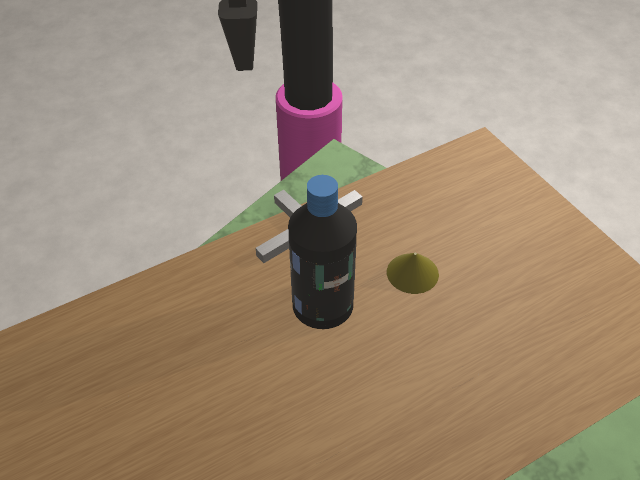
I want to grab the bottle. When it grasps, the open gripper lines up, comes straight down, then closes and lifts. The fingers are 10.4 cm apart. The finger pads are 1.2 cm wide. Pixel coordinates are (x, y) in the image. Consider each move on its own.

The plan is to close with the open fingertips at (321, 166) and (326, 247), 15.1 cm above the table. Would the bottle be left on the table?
No.

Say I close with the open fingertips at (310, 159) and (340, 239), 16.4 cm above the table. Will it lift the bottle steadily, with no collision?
Yes.

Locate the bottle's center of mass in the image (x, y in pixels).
(322, 260)

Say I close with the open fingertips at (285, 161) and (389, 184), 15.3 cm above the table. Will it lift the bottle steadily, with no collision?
No.

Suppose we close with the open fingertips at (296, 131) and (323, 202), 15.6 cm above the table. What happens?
A finger hits the bottle on the way in.

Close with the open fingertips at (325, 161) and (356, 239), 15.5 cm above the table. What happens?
It slips out as the fingers close.

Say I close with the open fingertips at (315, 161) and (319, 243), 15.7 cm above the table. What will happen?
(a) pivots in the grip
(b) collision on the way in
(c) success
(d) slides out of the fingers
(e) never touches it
c

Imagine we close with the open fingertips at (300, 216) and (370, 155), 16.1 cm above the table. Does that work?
Yes

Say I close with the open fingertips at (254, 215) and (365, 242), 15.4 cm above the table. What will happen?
The fingers miss it, and close on air.

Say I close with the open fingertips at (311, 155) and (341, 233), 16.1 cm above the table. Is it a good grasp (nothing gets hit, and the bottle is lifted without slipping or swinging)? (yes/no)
yes

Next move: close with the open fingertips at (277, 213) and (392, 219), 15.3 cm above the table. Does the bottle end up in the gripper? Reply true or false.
false

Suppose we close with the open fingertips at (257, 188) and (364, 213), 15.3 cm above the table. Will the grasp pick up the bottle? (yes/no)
yes
